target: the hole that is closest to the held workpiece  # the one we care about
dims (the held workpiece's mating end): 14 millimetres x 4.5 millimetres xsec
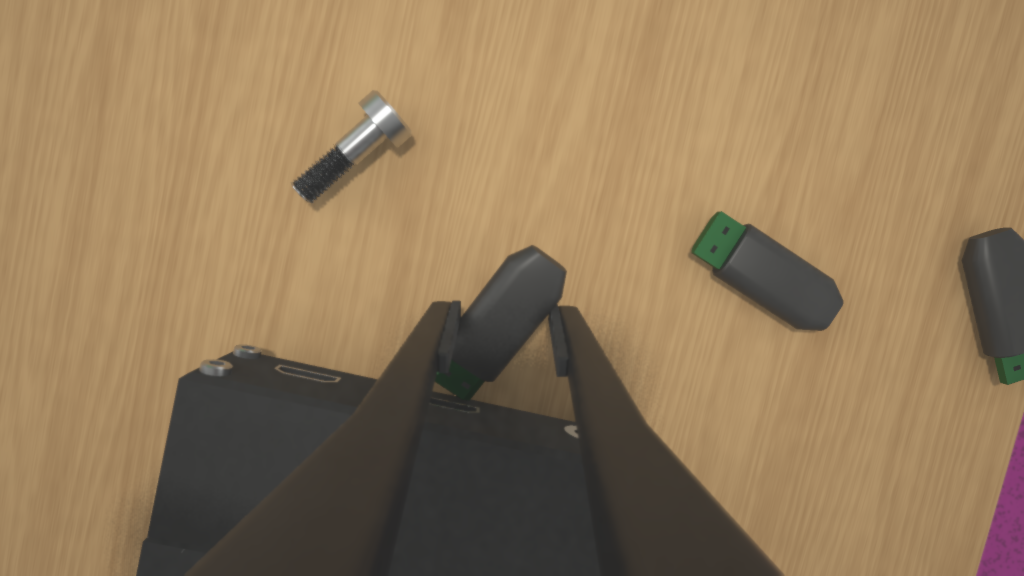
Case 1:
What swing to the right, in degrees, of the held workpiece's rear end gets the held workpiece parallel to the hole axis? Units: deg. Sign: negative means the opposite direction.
-23
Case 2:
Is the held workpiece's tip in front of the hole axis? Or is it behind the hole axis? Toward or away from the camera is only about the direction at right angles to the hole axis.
behind
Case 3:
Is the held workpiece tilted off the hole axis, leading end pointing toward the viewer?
no
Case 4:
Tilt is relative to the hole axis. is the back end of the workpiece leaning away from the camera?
no
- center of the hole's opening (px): (449, 404)
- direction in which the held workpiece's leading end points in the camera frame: [-0.60, 0.76, 0.24]
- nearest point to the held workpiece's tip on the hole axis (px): (451, 394)
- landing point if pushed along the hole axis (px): (445, 396)
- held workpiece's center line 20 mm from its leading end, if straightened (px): (464, 315)
